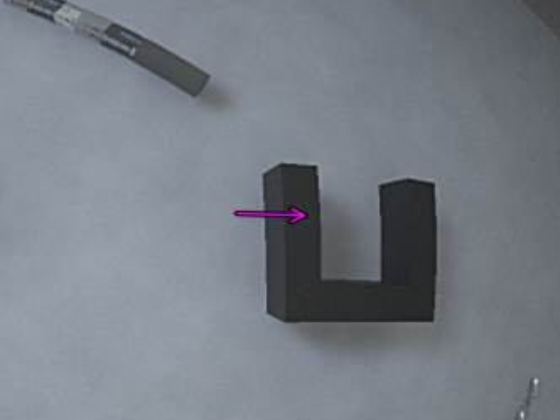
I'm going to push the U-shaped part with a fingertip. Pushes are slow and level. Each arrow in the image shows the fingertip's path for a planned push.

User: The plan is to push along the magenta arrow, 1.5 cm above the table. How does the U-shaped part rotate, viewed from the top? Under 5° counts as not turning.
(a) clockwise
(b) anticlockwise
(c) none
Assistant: a
